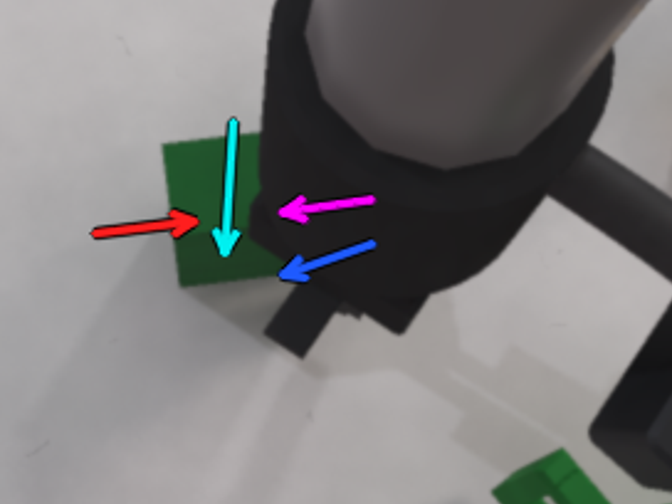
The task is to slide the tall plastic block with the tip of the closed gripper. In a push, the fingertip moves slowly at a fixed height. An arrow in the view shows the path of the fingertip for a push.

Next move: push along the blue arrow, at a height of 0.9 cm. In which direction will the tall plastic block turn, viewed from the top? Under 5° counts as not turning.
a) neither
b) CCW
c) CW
c
